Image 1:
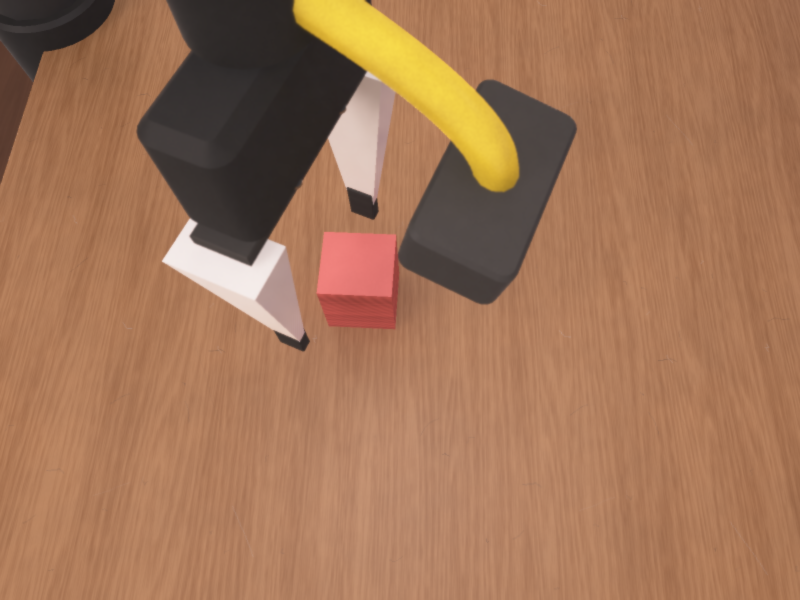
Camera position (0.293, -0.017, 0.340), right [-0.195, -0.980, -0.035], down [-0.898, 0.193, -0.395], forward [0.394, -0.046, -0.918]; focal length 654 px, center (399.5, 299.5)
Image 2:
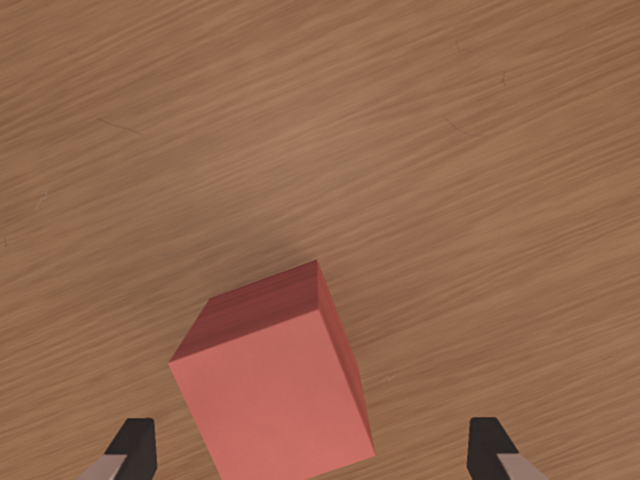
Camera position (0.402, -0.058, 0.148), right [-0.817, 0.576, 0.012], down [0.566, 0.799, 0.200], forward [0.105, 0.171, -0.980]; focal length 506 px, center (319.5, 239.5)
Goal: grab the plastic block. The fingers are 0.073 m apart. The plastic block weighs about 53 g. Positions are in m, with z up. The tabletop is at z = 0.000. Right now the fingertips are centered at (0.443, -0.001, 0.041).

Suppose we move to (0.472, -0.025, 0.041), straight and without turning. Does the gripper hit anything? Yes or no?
Yes
